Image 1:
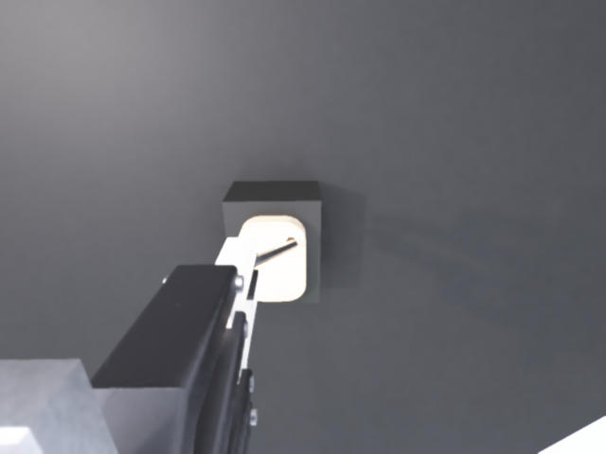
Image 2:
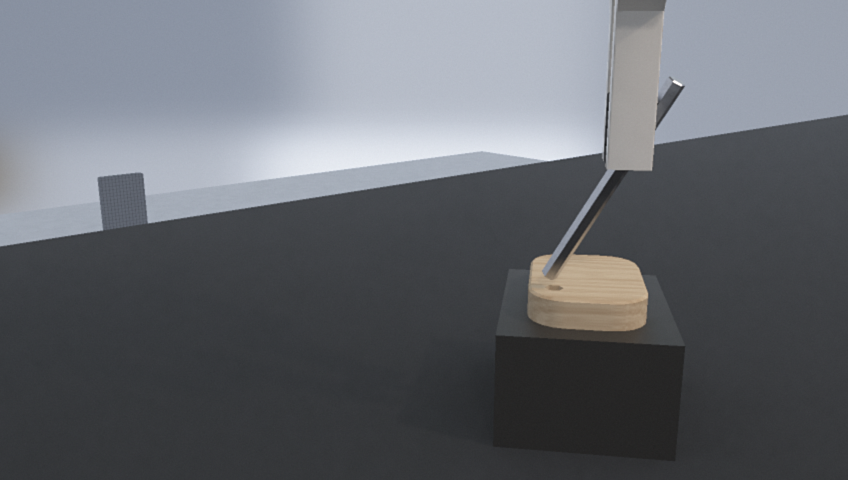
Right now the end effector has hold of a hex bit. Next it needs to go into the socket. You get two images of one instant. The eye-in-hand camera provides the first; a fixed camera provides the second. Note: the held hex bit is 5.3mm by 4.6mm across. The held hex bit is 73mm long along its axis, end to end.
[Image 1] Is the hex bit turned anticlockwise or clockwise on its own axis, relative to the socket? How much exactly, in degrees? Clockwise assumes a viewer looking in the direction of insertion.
Hard to tell from this view: somewhere between 7 degrees clockwise and 21 degrees anticlockwise. I'd look again from closer, or from another side.

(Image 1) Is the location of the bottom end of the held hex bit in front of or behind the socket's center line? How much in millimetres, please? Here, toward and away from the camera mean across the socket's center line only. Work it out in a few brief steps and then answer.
Image 1: tip at (294, 244), socket at (291, 241)
Image 2: tip at (548, 275), socket at (554, 287)
Let g be the gap along the axis, d the offset away from image 1's camera, and s the offset to the right in image 1
s ≈ 1.9 mm
In image 1 it looks 1.6 mm out along the axis: 0.47 g + 0.88 d - 0.01 s = 1.6
In image 2 it looks 3.9 mm out along the axis: 0.95 g + 0.31 d + 0.01 s = 3.9
Solving: g = 4.2 mm, d = -0.4 mm
=> In front, 0.4 mm

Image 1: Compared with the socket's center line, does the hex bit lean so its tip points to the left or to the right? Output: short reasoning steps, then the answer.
Tip at (294, 244)
30 mm back along its center line: (264, 256)
If it were straight, that would be at (293, 274)
The difference has a component of 29.5 px to the left
At about 2.14 px/mm, that's 29.5 / 2.14 = 13.8 mm
Its back end leans asin(13.8 / 30) = 27° that way, so its tip points to the right
=> Right

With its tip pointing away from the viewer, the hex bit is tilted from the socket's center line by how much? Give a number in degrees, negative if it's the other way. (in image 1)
14
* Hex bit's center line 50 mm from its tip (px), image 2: (632, 148)
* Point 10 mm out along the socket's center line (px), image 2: (555, 258)
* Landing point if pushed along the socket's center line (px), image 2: (548, 287)
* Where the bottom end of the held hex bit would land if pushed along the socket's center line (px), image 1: (294, 240)

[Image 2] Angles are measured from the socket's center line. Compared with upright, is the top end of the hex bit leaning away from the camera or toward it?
toward

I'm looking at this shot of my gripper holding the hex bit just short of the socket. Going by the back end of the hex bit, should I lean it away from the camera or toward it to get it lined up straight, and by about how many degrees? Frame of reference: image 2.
Away from the camera, 16°
